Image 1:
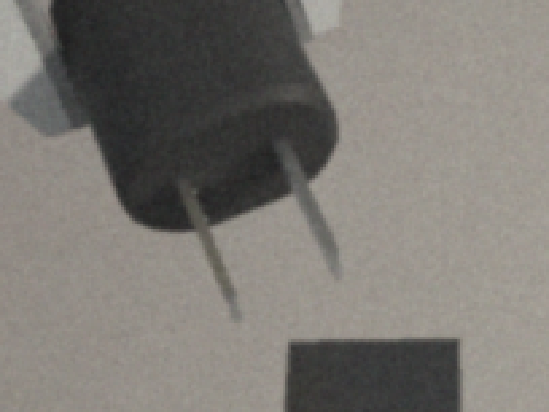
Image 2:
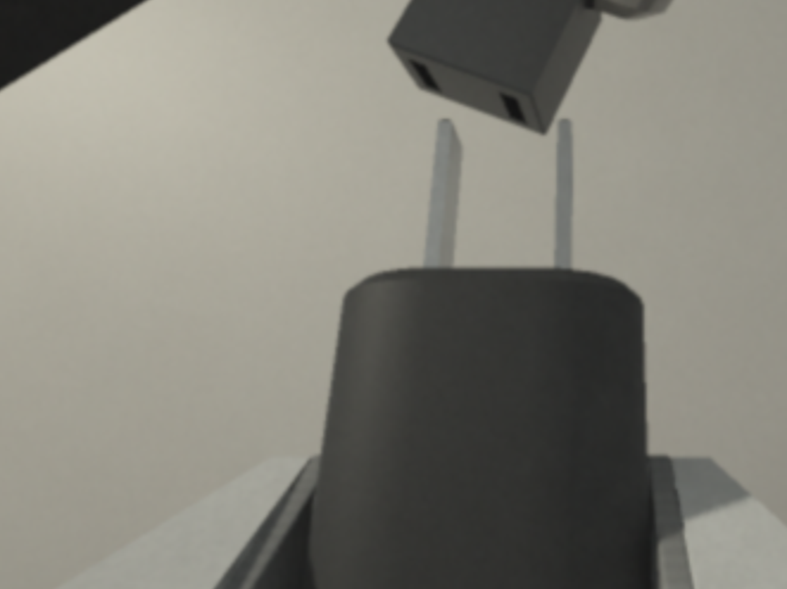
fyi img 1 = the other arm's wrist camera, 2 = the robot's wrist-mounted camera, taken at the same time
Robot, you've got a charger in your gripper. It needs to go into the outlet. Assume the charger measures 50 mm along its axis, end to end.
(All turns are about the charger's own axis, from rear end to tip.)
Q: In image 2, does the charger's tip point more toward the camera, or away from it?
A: away
